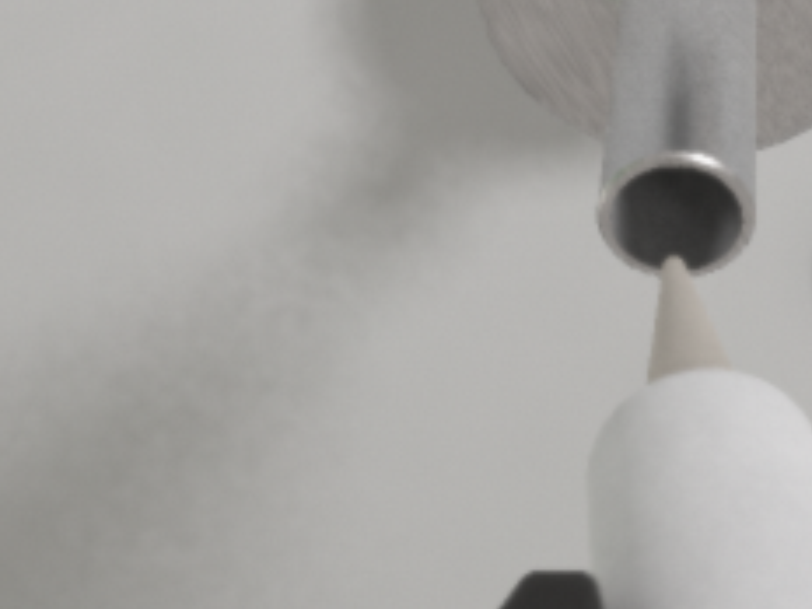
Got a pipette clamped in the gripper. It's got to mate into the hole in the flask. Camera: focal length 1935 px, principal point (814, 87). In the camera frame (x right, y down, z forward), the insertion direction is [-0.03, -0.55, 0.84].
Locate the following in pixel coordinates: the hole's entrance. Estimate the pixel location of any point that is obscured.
(676, 219)
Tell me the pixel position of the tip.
(673, 267)
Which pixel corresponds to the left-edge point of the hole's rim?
(609, 216)
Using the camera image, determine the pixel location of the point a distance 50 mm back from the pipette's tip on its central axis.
(715, 545)
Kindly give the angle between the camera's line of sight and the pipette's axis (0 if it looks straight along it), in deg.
24°
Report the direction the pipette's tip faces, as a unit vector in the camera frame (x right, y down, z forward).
[-0.13, -0.31, 0.94]
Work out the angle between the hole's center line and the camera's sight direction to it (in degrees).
37°
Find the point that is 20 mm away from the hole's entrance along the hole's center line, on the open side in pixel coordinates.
(668, 354)
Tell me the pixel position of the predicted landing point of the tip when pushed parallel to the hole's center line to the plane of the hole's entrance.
(676, 219)
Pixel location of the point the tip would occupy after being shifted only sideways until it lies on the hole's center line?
(673, 267)
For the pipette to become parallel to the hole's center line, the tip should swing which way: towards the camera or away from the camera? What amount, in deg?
towards, 16°
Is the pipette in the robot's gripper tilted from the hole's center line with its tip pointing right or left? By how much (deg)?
left, 5°
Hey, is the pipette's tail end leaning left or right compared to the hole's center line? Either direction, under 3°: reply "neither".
right
